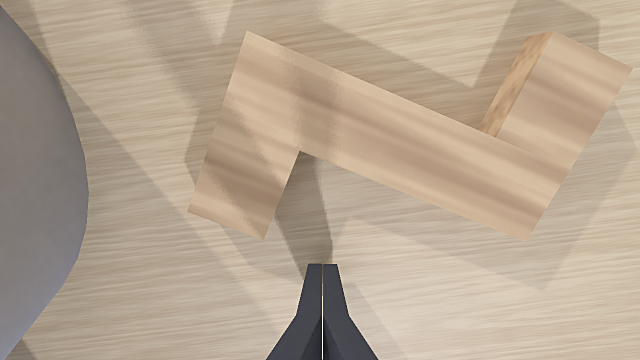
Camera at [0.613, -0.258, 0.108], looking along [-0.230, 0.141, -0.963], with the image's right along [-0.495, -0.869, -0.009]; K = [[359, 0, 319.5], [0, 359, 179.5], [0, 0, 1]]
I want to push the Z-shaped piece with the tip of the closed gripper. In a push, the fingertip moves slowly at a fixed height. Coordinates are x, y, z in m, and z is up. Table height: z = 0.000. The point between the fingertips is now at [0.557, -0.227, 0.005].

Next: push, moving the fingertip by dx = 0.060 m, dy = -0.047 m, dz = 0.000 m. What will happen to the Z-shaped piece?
It slides, and turns clockwise by about 35° (seen from above).
